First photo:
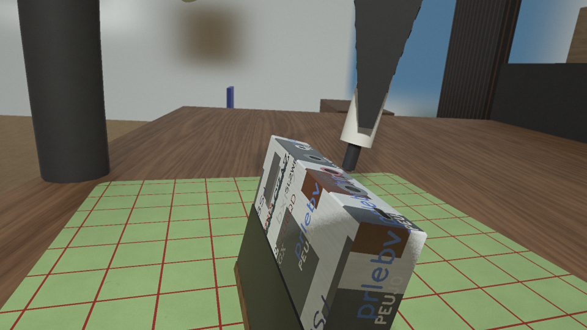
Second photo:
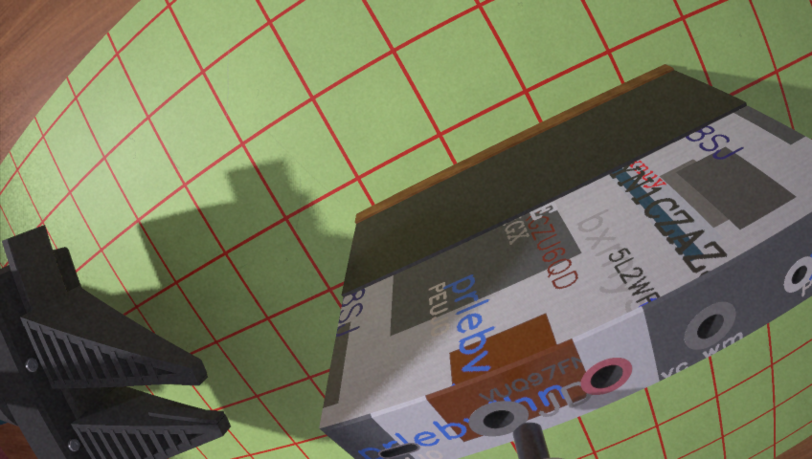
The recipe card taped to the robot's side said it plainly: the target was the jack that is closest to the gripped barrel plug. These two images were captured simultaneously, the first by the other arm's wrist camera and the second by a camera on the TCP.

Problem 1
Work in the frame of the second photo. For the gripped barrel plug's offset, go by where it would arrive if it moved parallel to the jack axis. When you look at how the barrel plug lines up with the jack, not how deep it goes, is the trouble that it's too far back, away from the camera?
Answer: No
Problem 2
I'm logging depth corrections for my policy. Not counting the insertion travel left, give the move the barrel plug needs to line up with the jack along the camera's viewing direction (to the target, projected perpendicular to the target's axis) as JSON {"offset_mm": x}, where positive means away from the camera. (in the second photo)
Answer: {"offset_mm": 3.1}
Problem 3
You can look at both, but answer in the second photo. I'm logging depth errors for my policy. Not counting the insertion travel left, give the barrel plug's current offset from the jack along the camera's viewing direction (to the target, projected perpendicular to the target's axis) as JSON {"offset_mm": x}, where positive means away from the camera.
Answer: {"offset_mm": -3.1}
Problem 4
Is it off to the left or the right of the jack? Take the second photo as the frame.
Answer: right
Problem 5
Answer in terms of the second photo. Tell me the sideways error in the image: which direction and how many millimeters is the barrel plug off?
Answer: Right, 4.9 mm
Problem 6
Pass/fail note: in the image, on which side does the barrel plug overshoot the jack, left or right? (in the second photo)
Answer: Right
